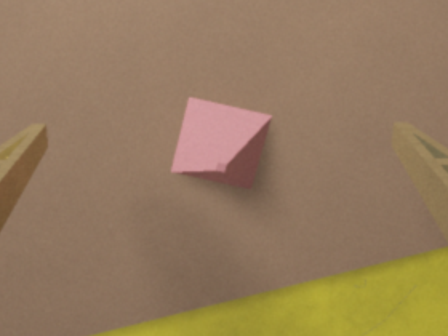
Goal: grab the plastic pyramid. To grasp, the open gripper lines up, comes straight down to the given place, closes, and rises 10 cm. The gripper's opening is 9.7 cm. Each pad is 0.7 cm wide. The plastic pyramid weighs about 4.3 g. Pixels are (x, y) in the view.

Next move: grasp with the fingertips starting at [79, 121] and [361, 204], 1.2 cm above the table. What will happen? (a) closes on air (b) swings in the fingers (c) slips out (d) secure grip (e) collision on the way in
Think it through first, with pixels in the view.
Way in: clear.
The fingers overlap it by 0.3 cm from their tips.
They meet a corner or a slope.
That's too steep for friction to hold.
Answer: c
